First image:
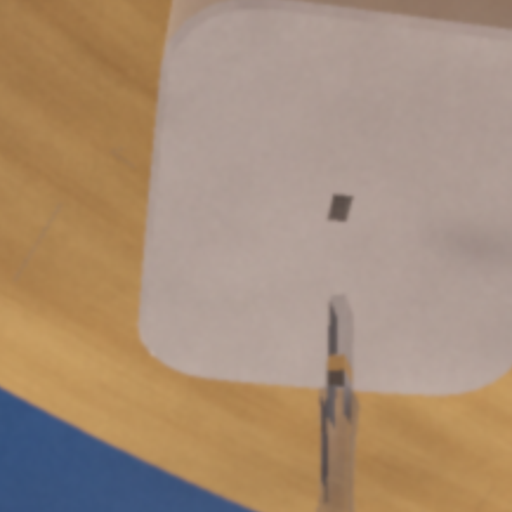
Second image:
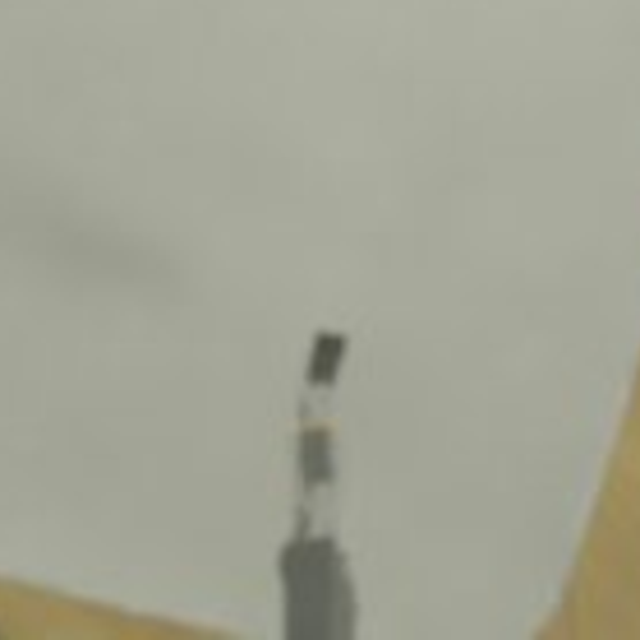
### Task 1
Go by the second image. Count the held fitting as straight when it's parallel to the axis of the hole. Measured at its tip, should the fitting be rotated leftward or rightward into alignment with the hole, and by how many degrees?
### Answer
Rightward, 3°

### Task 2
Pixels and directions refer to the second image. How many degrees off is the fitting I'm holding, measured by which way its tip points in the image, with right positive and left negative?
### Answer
-3°

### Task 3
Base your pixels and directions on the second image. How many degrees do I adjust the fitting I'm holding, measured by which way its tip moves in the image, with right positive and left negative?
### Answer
3°

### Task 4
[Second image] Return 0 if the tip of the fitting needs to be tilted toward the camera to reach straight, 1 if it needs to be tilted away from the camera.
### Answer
0

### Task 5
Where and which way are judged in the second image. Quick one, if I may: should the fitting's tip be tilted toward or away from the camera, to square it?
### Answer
Toward

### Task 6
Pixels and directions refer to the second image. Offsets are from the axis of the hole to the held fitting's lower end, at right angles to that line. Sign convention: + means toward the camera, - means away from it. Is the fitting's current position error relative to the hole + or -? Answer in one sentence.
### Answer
The error is +.

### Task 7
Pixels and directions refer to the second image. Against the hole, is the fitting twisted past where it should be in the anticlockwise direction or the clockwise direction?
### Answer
anticlockwise
